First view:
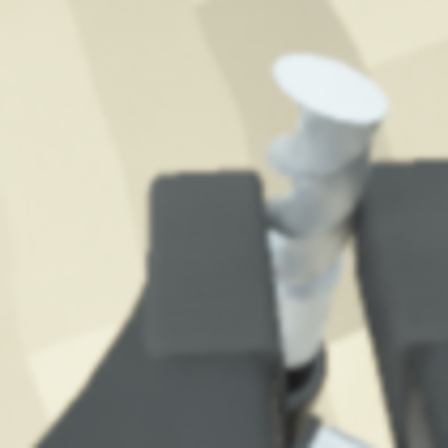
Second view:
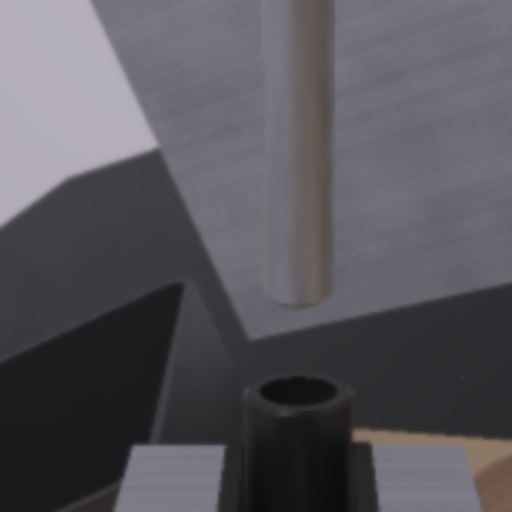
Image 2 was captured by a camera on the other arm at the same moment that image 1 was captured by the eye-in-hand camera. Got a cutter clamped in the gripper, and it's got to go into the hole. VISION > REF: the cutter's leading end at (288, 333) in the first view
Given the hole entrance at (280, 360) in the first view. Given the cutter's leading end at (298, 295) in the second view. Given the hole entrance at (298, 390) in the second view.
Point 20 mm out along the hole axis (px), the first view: (300, 296)
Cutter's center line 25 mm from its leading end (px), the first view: (296, 285)
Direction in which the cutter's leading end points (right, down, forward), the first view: [0.02, 0.34, 0.94]
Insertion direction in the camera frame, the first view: [-0.05, 0.47, 0.88]
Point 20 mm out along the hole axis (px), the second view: (298, 173)
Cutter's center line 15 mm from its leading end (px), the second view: (298, 140)
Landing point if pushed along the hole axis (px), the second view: (298, 390)
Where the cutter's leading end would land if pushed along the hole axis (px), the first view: (280, 359)

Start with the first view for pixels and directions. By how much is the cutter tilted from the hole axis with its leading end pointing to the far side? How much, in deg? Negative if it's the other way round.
9

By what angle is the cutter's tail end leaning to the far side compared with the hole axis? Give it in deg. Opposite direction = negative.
-9

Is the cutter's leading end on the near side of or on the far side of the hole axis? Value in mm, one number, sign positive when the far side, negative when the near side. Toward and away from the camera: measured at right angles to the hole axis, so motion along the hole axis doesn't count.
0

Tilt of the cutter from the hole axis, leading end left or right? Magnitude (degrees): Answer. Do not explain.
1° right

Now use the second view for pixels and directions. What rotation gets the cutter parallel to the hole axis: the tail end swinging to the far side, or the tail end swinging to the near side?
Far side

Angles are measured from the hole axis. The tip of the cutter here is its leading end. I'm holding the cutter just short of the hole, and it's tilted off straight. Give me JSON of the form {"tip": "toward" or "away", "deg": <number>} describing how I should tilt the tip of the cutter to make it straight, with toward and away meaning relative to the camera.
{"tip": "toward", "deg": 10}
